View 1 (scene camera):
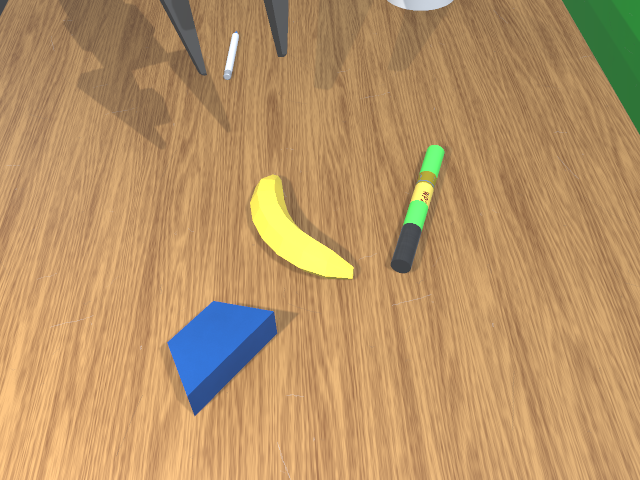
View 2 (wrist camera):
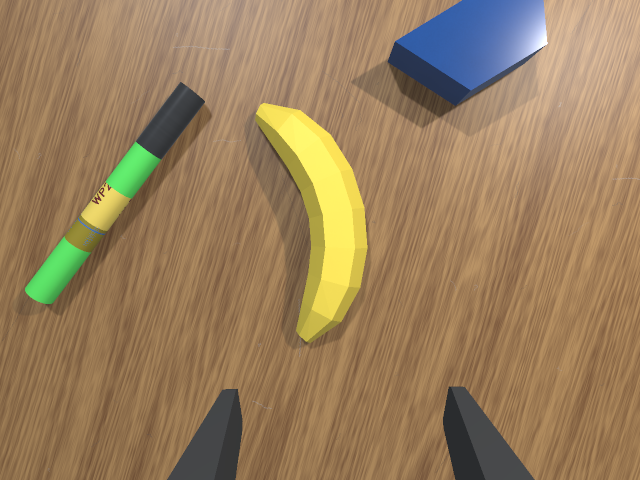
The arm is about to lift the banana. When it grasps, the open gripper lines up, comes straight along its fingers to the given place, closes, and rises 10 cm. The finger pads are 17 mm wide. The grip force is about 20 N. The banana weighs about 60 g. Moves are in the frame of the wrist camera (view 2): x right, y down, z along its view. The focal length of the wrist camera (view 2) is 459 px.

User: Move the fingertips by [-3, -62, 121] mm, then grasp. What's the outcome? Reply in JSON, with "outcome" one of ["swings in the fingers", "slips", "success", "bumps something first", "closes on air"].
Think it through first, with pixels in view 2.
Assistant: Open fingertips: [272, 210] and [377, 209]
Their height above the table: 11 mm
Way in: clear.
The fingers overlap it by 23 mm from their tips.
Width at the pads: 31 mm
Once gripped, the pads press on it about 15° from head-on.
Weight: about 60 g
Center of mass: [323, 215]
The pads can hold that.
Answer: {"outcome": "success"}
